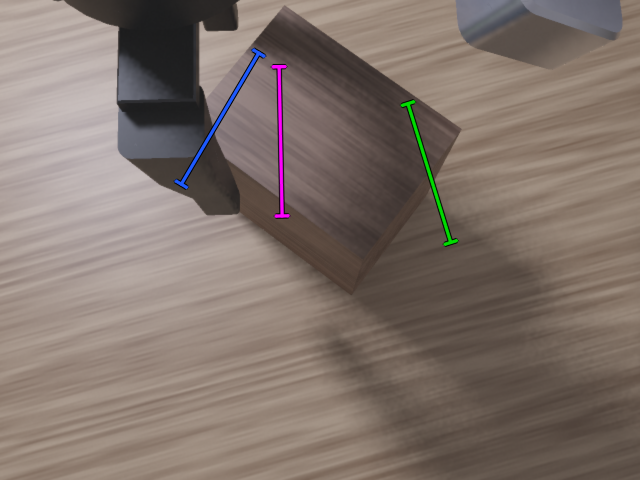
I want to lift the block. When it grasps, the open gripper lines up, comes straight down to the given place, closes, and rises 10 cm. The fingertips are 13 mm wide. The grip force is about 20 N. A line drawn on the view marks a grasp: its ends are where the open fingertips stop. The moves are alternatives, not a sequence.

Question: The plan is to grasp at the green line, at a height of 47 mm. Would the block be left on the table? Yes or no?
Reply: Yes

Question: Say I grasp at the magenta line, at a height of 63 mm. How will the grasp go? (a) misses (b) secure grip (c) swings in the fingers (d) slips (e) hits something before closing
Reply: e
